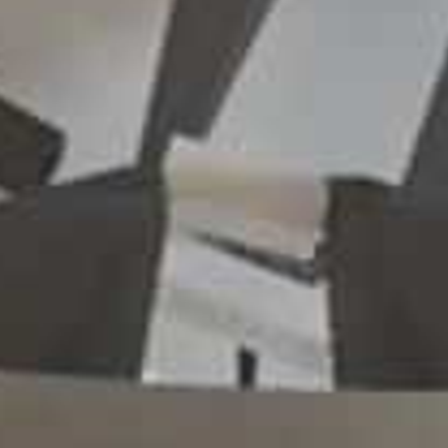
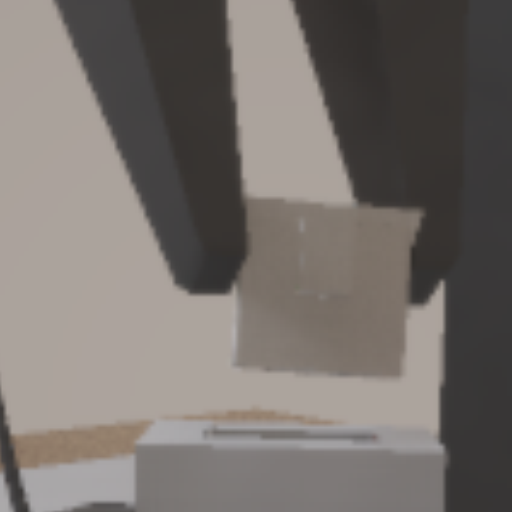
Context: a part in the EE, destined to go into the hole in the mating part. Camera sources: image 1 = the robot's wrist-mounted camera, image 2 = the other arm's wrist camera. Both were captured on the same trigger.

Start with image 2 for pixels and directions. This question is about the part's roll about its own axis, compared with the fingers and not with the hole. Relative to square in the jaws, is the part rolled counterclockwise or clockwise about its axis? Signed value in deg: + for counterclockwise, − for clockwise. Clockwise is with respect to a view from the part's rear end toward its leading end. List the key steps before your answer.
Across its leading end, its midline runs from (230,368) to (399,380)
Square in the fingers, that would run from (234,367) to (392,380)
So it's rolled about 15° clockwise
Answer: -15
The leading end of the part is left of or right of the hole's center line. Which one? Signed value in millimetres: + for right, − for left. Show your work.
Leading end at (315,374), hole at (291,434)
Gap along the axis ≈ 6.9 mm
Pushed straight in, it lands at (313,435)
Its miss has a component of 22.4 px right
Scale that way ≈ 8.88 px/mm
Offset = 22.4 / 8.88 = 2.5 mm
Answer: 2.5
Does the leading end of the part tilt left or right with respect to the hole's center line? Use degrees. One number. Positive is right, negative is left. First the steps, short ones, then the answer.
Leading end at (315,374)
10 mm back along its center line: (321,285)
If it were straight, that would be at (317,284)
The difference has a component of 3.7 px right
At about 8.94 px/mm, that's 3.7 / 8.94 = 0.4 mm
Its rear end leans asin(0.4 / 10) = 2° that way, so its leading end points left
Answer: -2
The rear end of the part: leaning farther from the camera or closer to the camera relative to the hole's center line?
farther
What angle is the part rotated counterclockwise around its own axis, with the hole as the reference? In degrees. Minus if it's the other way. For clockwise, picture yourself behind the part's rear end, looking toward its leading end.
4
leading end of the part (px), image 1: (248,220)
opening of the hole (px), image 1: (262,243)
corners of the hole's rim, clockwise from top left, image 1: (208,196), (335,246), (317,290), (188,239)
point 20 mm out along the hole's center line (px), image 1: (272,196)
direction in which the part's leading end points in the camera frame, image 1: [0.03, 0.35, 0.94]
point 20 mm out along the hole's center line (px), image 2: (296,256)
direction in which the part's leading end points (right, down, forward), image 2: [-0.07, 1.00, 0.01]
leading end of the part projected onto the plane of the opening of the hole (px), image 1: (246,235)
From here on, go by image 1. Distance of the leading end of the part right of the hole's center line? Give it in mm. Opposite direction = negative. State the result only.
-2.4
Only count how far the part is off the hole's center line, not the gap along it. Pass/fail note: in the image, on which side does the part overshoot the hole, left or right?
Left
